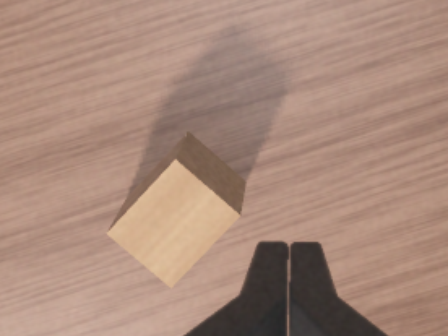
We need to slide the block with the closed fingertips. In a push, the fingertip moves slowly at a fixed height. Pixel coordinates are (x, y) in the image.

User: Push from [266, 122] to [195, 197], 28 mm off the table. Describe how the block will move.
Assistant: It slides along with almost no turn.
